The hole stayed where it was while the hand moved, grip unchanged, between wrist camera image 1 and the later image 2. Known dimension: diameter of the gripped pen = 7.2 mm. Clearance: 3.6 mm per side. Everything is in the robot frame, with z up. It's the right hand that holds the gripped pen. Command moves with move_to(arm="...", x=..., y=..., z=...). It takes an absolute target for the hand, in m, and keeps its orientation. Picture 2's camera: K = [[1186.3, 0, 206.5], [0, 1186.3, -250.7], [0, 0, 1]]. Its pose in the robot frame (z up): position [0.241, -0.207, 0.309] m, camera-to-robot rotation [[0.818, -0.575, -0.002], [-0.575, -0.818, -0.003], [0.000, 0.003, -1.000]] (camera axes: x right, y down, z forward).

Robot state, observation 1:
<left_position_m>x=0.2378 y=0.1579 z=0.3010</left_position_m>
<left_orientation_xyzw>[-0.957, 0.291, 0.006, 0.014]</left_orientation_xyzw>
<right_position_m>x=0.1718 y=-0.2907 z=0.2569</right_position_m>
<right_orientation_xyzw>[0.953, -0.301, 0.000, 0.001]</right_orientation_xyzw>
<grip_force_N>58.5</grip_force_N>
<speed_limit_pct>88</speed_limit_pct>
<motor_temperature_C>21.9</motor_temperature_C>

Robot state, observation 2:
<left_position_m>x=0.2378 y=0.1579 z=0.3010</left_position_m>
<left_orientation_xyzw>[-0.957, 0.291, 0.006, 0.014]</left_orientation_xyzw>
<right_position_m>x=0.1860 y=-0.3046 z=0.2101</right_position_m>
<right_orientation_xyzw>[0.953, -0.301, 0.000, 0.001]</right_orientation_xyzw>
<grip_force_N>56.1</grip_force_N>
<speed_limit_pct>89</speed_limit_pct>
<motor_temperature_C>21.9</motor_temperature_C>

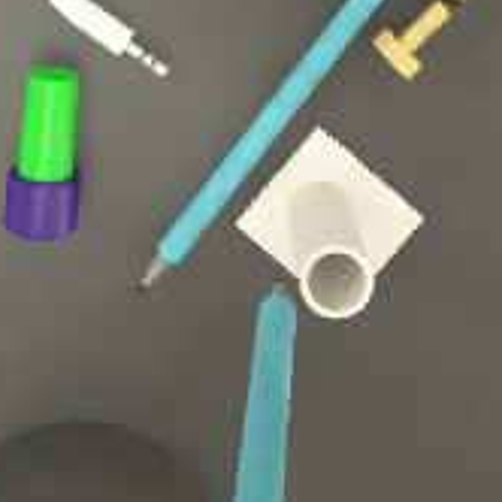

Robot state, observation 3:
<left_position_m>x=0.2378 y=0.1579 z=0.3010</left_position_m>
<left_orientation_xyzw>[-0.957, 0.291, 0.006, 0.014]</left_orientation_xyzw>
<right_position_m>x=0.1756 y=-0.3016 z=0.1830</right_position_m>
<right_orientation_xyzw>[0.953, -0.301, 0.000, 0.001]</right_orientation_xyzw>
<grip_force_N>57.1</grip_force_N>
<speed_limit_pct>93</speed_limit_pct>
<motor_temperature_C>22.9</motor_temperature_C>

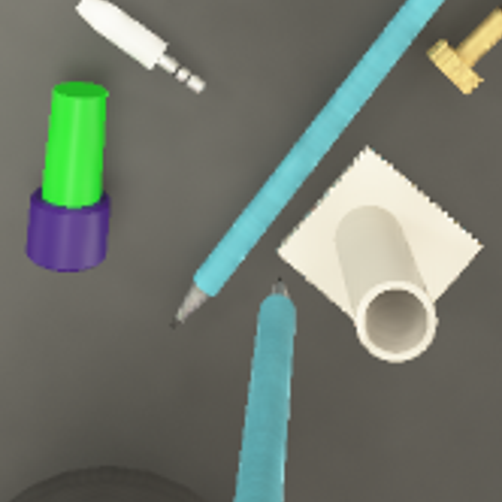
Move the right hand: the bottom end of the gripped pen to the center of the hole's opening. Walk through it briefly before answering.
Now at x=0.1756 y=-0.3016 z=0.1830
Move by x=0.0133 y=-0.0267 z=-0.0106
x: 0.1756 + 0.0133 = 0.1889
y: -0.3016 - 0.0267 = -0.3283
z: 0.1830 - 0.0106 = 0.1724
=> move_to(arm="right", x=0.1889, y=-0.3283, z=0.1724)
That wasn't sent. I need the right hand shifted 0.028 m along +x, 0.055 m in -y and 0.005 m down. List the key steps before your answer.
Now at x=0.1756 y=-0.3016 z=0.1830
Move by x=0.0280 y=-0.0550 z=-0.0050
x: 0.1756 + 0.0280 = 0.2036
y: -0.3016 - 0.0550 = -0.3566
z: 0.1830 - 0.0050 = 0.1780
=> move_to(arm="right", x=0.2036, y=-0.3566, z=0.1780)
